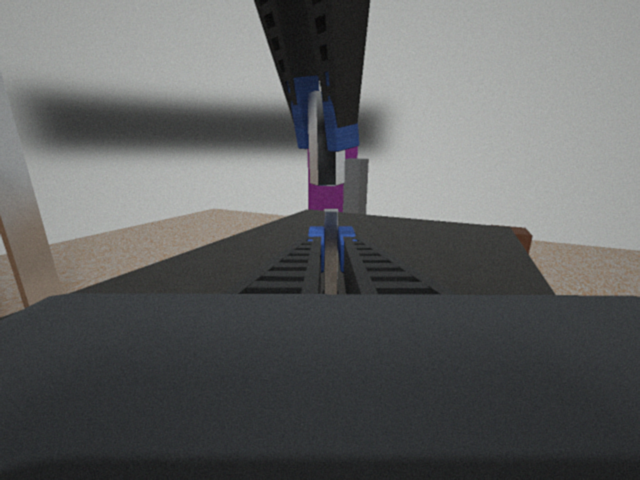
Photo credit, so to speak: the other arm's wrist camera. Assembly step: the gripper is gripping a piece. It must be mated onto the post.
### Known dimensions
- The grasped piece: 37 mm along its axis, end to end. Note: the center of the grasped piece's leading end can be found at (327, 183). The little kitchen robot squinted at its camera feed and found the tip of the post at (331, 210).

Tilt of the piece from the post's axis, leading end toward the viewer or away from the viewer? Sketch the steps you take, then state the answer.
If it were straight, the piece would be seen about 84° from end-on
It's seen about 81° from end-on
Its rear end leans 84 - 81 = 3° toward the viewer, so its leading end points away from the viewer
Final answer: Away
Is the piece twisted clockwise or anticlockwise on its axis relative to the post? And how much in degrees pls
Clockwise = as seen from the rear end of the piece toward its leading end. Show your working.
Across its leading end, its midline runs from (314, 182) to (340, 184)
Matched to the post, that would run from (312, 183) to (342, 183)
So it's rolled about 31° clockwise
Final answer: Clockwise, 31°
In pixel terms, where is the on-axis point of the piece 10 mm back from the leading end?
(327, 160)
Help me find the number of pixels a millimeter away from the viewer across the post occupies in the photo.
0.4
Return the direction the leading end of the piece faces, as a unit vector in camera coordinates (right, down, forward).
[0.01, 0.94, 0.35]
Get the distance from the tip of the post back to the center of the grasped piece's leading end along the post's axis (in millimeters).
12.2 mm
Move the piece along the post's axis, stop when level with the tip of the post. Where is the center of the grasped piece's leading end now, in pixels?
(327, 210)
